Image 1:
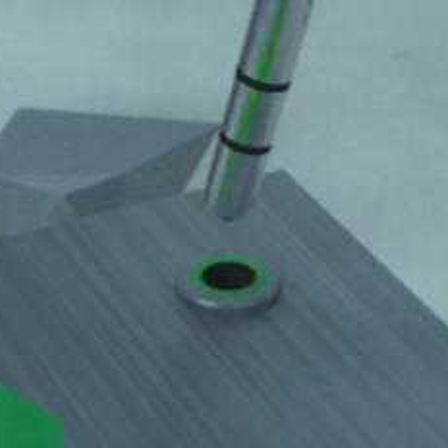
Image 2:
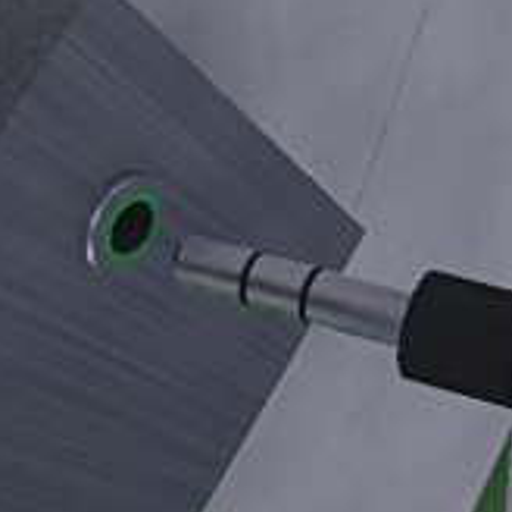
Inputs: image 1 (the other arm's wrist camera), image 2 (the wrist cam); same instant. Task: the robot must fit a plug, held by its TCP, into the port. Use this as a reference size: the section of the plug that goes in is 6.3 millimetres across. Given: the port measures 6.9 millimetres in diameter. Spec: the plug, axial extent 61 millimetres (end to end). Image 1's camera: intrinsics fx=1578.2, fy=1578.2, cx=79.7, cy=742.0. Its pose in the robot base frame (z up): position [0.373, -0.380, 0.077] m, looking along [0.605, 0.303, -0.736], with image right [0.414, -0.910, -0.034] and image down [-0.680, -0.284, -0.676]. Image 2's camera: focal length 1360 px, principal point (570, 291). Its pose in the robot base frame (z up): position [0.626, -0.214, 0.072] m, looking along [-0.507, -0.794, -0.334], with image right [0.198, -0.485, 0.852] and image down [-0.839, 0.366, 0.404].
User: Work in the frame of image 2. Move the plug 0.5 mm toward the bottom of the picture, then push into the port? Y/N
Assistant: No. That move goes the wrong way. Tilt the plug's back end 11 deg toward the bottom of the picture and 6 deg nearer to the camera, pivoting on its tip. Shift the plug 0.5 mm toward the top of the picture. Then guide it straight in.
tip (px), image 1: (225, 211)
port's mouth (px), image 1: (228, 276)
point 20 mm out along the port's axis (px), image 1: (234, 121)
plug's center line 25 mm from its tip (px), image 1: (283, 3)
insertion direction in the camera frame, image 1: [0.03, 0.68, 0.74]
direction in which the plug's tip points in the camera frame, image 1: [-0.19, 0.66, 0.73]
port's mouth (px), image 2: (131, 227)
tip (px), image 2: (182, 259)
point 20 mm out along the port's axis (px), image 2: (261, 295)
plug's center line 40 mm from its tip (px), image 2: (503, 347)
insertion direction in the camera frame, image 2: [-0.85, -0.40, 0.33]
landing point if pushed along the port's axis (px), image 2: (127, 230)
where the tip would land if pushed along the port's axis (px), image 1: (222, 275)
